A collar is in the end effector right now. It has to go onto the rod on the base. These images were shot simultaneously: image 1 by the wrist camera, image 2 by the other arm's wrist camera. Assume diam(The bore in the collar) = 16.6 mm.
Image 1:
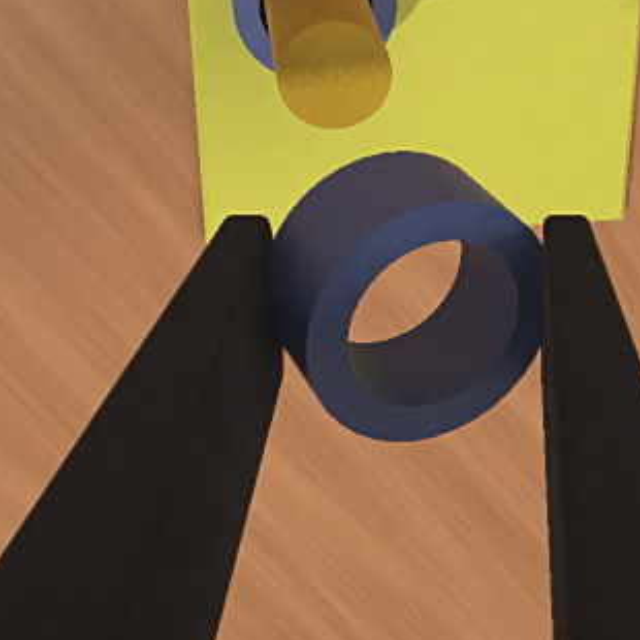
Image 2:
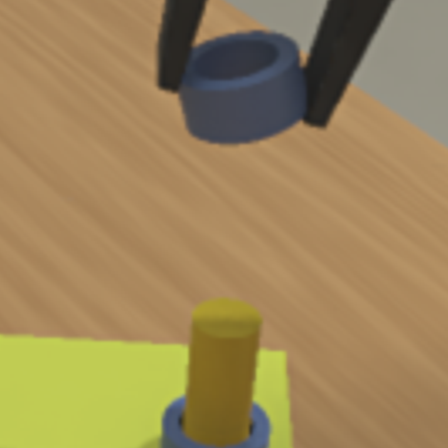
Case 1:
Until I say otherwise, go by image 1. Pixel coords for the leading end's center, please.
[383, 266]
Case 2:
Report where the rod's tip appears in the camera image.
[335, 76]
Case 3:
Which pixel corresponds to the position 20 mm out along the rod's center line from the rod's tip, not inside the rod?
[352, 139]
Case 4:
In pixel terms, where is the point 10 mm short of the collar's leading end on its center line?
[426, 315]
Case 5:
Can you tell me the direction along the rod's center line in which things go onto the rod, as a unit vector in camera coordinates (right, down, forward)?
[-0.21, -0.45, 0.87]
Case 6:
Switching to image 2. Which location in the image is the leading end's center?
[247, 113]
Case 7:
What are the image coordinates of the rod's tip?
[227, 317]
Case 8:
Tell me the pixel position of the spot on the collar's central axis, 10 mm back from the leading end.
[237, 68]
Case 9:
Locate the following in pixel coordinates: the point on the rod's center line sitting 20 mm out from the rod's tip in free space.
[235, 237]
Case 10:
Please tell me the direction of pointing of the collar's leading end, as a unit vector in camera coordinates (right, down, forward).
[0.19, 0.76, 0.62]
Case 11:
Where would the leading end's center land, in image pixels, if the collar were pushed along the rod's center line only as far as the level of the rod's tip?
[227, 314]
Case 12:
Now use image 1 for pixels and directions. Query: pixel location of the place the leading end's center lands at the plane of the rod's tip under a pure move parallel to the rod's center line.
[335, 84]
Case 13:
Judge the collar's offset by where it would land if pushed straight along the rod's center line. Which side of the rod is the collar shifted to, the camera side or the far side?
The far side, 1 mm.
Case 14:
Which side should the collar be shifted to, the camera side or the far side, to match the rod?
The camera side, 1 mm.
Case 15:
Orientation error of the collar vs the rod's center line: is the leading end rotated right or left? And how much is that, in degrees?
left, 15°
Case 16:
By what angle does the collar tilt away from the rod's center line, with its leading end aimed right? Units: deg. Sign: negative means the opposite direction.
-15
